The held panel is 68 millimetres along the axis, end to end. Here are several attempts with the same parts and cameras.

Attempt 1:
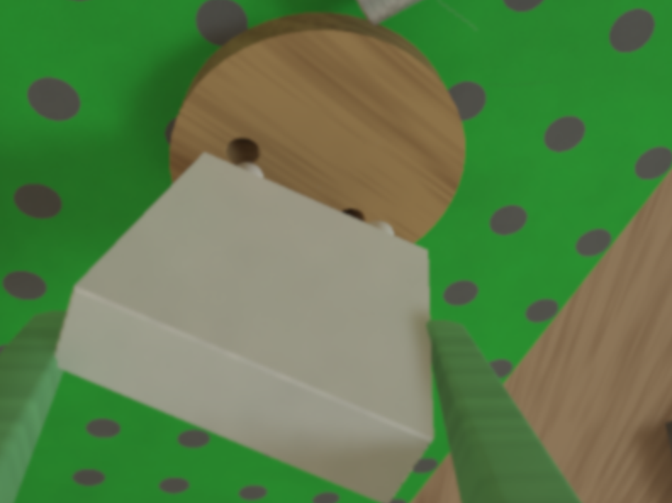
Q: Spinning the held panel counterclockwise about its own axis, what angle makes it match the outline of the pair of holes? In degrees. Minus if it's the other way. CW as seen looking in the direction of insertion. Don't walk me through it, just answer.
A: -19

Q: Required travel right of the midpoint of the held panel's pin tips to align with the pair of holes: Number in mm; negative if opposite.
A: -4.0

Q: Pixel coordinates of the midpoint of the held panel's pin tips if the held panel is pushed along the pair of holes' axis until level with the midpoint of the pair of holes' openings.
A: [313, 191]

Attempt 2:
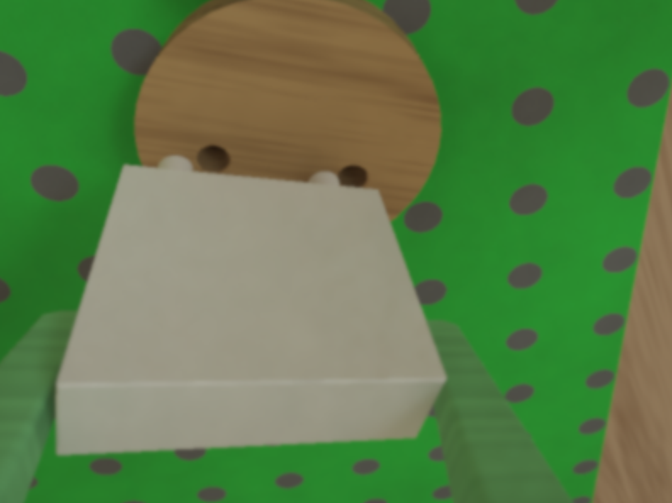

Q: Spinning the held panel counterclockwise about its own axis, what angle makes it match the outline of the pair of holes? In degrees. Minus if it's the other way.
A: 2

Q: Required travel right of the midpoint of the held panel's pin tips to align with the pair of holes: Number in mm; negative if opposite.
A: 8.8

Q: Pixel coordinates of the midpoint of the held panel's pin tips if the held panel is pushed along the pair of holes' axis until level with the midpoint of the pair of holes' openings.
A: [253, 164]

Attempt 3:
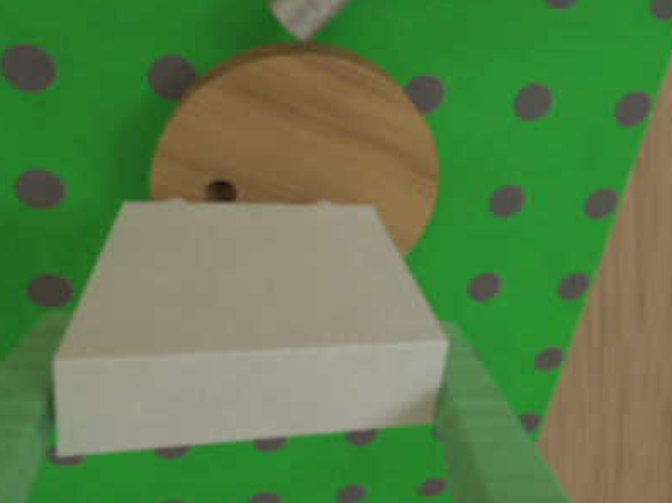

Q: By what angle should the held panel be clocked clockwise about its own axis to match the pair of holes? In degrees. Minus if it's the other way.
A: 20

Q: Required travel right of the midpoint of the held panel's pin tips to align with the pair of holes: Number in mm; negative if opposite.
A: 9.5

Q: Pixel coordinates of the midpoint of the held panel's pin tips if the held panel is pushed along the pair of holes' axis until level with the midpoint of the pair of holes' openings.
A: [251, 202]

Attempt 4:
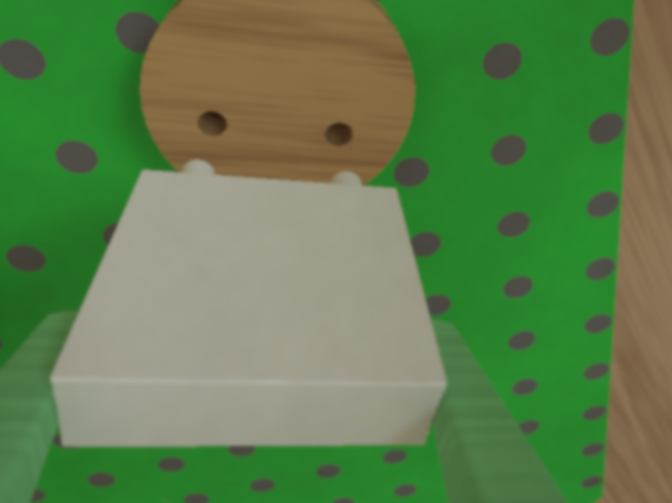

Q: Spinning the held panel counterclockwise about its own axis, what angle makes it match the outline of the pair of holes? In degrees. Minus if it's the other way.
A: 0

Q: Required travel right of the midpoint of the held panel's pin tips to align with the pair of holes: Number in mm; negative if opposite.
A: 0.1

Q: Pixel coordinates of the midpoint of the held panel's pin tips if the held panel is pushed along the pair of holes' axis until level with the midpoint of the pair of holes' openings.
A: [276, 129]
